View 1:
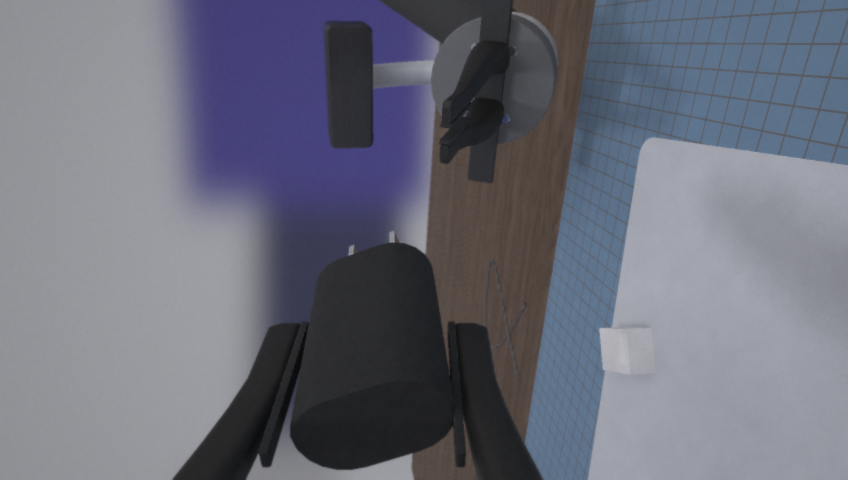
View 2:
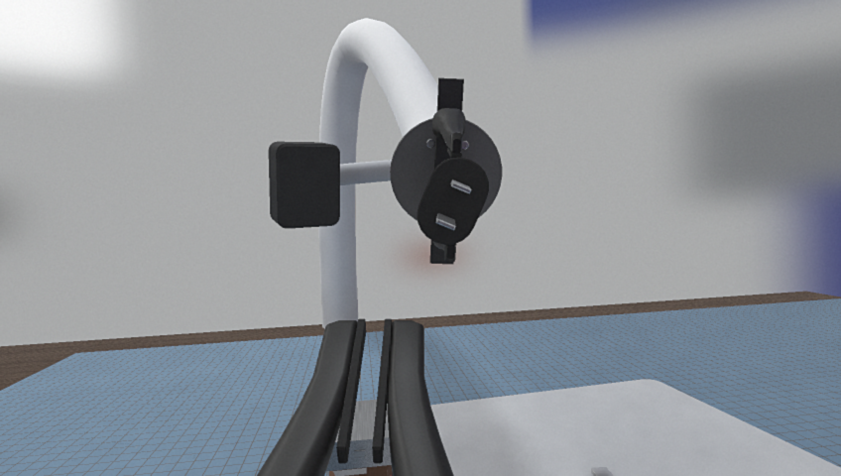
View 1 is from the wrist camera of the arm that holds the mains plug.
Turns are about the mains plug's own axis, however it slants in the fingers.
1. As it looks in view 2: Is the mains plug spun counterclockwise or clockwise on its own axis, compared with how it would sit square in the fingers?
Clockwise
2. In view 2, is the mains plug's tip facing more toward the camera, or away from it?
Toward
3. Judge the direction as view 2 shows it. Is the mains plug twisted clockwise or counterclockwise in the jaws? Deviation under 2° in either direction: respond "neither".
Clockwise
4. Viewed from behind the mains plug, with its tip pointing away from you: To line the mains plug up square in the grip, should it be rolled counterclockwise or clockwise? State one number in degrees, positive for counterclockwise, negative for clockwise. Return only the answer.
-20
